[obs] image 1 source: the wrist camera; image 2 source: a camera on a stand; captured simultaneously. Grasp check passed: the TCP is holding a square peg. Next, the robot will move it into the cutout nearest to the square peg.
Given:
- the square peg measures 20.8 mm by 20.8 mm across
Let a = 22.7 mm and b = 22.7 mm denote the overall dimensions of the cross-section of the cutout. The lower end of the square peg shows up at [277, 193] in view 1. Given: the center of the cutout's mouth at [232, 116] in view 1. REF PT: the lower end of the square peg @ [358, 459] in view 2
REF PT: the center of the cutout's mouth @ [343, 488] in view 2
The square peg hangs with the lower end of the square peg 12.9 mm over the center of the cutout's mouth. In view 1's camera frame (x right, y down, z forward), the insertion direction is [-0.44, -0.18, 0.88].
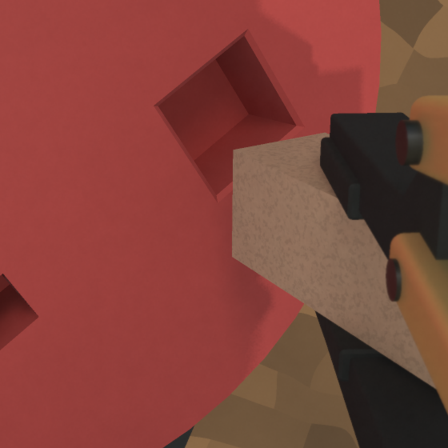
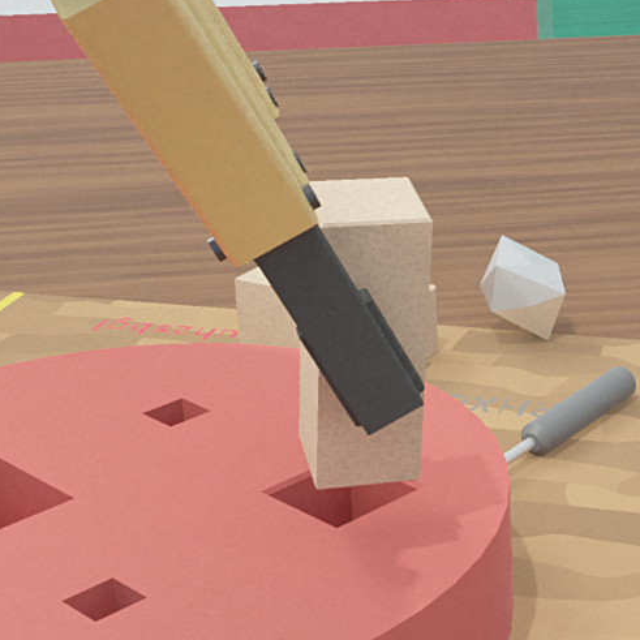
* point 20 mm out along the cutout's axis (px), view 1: [288, 131]
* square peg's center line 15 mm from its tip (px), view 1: [328, 218]
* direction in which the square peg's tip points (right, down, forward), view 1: [-0.50, -0.27, 0.82]
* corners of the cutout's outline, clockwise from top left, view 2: [266, 491], [348, 454], [419, 485], [337, 525]
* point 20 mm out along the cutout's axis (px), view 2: [337, 402]
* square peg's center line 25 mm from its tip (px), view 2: [362, 350]
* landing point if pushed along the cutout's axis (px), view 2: [362, 515]
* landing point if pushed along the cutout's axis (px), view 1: [242, 180]
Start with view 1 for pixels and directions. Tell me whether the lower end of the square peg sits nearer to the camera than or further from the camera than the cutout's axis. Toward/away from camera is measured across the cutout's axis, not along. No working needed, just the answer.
further
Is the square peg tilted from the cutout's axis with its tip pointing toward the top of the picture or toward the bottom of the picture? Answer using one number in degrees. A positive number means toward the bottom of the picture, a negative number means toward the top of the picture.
-4
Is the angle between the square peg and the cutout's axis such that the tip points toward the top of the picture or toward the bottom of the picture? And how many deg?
up, 4°
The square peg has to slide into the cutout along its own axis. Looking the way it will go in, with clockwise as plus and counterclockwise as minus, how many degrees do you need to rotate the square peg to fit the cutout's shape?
-31°
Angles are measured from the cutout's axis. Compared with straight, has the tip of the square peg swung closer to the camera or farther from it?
closer
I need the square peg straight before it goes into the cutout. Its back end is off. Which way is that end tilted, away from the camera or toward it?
Away from the camera.
